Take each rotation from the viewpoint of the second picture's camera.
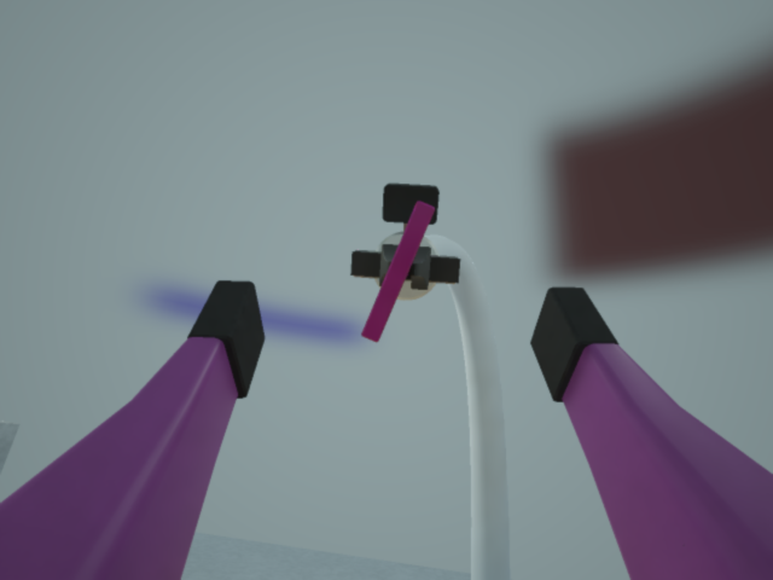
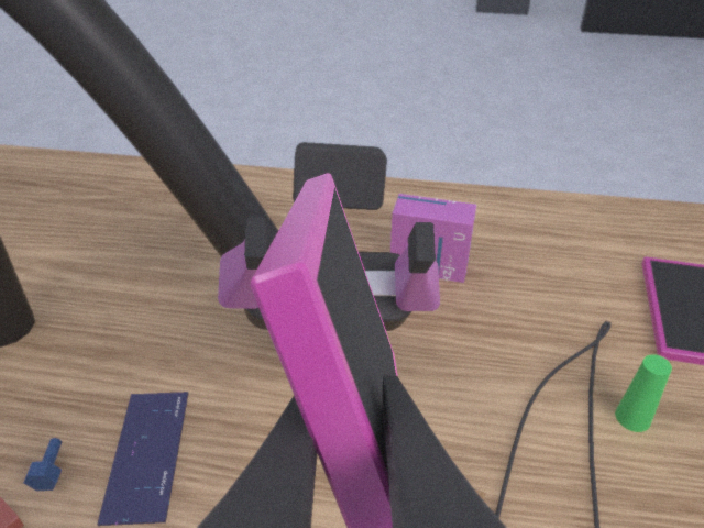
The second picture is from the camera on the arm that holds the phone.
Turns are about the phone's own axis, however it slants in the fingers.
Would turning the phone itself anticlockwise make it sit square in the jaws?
no
